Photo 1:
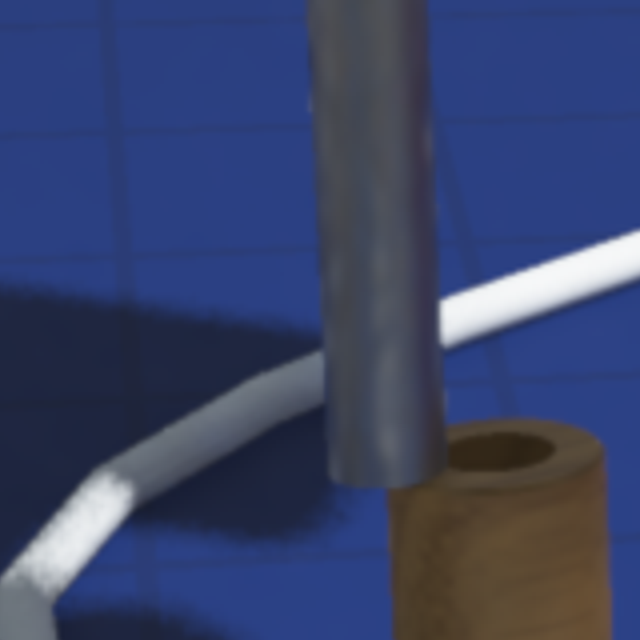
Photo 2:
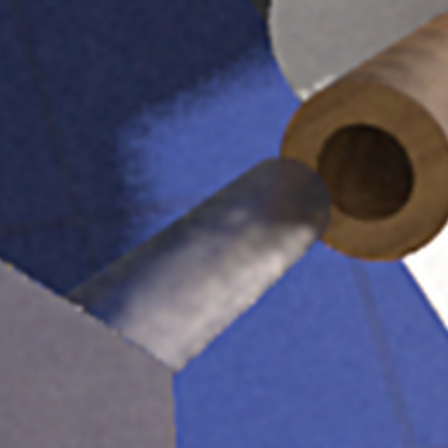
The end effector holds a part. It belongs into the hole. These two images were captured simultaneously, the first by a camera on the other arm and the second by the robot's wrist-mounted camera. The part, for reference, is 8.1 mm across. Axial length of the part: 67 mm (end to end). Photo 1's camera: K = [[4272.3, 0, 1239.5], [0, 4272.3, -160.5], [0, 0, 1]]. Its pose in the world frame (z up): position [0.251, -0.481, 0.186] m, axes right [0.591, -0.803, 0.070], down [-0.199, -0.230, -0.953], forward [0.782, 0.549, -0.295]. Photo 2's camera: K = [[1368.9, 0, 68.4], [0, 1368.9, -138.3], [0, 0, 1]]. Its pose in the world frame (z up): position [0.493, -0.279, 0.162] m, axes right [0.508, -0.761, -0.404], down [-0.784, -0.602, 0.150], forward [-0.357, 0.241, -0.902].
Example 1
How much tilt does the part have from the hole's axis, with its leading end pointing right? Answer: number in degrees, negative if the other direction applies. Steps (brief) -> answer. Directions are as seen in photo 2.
Leading end at (285, 203)
30 mm back along its center line: (133, 326)
If it were straight, that would be at (133, 326)
The difference has a component of 0.0 px right
At about 14.05 px/mm, that's 0.0 / 14.05 = 0.0 mm
Its back end leans asin(0.0 / 30) = 0° that way
Final answer: 0
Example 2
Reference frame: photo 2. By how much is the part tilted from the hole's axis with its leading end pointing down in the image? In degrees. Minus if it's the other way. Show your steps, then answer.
Leading end at (285, 203)
30 mm back along its center line: (133, 326)
If it were straight, that would be at (133, 326)
The difference has a component of 0.0 px down in the image
At about 14.91 px/mm, that's 0.0 / 14.91 = 0.0 mm
Its back end leans asin(0.0 / 30) = 0° that way
Final answer: 0
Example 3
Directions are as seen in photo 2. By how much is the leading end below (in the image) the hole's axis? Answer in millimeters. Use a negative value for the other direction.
3.5
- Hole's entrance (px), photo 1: (495, 452)
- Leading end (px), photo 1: (388, 468)
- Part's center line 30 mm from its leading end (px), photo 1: (369, 45)
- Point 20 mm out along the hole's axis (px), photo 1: (484, 175)
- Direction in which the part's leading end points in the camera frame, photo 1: [0.00, 0.98, 0.20]
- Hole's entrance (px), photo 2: (364, 172)
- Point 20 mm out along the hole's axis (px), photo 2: (284, 243)
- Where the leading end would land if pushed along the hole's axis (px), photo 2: (286, 202)
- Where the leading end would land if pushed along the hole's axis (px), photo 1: (388, 470)
